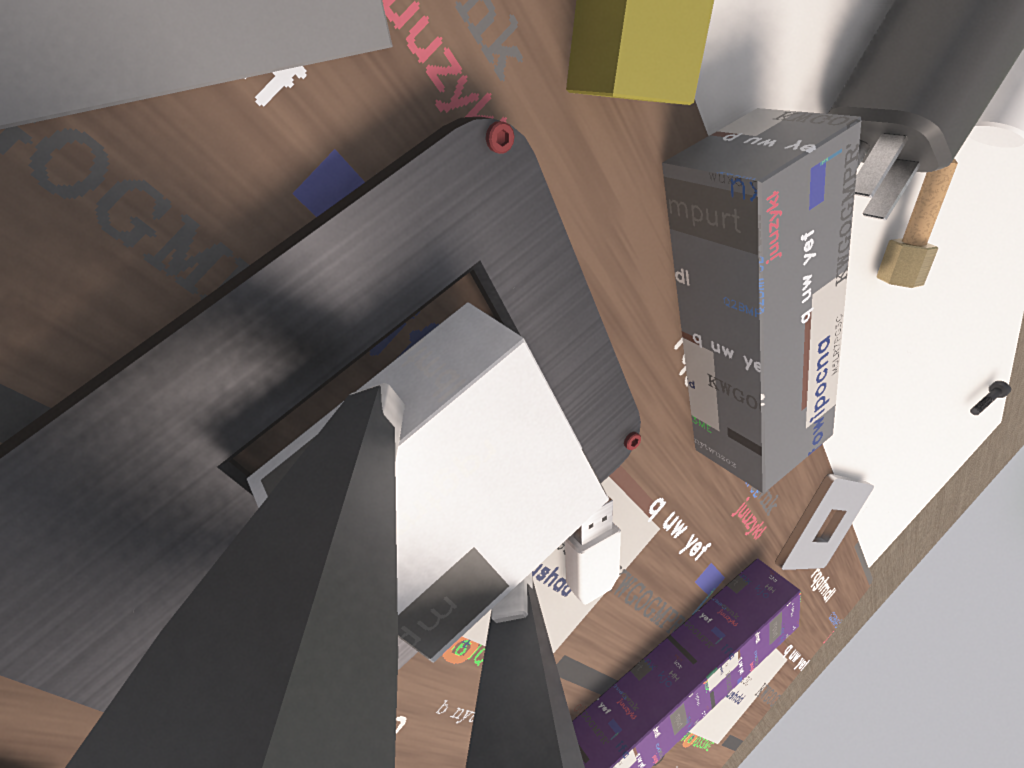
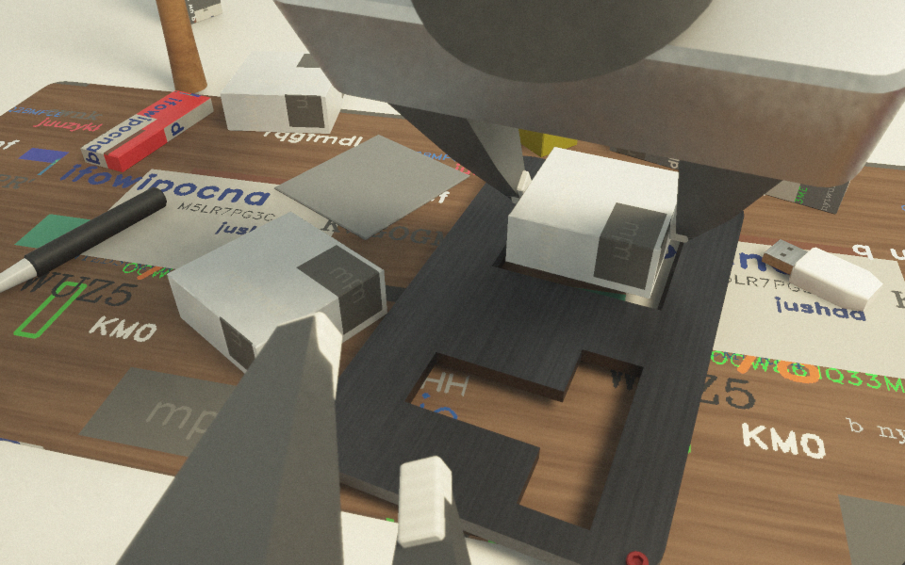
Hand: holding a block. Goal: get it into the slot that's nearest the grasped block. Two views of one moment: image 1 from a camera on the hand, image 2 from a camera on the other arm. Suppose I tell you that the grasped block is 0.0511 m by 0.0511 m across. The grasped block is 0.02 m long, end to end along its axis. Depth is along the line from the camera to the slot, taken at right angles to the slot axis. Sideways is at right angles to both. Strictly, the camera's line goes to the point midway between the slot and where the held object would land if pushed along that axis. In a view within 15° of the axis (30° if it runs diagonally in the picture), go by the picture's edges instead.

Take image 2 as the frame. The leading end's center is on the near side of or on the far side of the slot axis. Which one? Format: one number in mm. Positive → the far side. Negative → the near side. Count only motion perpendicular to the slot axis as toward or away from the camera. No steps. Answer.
-2.3
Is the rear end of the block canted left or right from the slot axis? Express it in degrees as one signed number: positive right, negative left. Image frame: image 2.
0
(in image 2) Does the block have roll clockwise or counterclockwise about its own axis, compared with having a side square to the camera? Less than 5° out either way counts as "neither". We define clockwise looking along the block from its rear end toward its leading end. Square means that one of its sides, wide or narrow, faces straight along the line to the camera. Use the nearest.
Clockwise
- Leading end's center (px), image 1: (427, 464)
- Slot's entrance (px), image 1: (433, 453)
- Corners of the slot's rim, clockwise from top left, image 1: (230, 466), (477, 271), (573, 445), (398, 602)
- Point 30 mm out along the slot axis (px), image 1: (507, 536)
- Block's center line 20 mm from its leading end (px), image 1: (473, 518)
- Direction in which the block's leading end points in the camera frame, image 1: [-0.54, -0.42, 0.73]
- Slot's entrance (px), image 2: (596, 240)
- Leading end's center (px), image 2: (594, 239)
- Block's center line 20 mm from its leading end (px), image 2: (601, 194)
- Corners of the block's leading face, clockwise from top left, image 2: (549, 190), (677, 219), (649, 299), (505, 261)
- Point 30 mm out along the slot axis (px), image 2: (606, 170)
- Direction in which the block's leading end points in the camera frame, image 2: [0.01, 0.77, 0.64]
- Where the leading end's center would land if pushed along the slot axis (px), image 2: (594, 243)
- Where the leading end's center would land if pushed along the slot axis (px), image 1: (424, 460)
